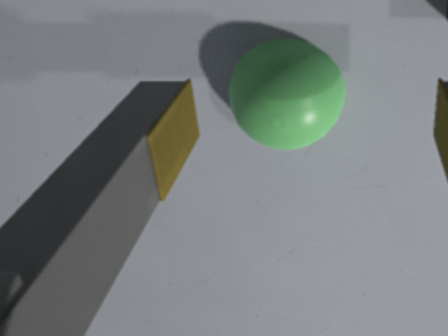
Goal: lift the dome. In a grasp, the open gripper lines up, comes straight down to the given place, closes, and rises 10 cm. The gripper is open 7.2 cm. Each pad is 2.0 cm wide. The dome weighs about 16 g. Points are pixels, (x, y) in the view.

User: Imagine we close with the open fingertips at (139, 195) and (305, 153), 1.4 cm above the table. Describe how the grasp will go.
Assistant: A finger hits the dome on the way in.
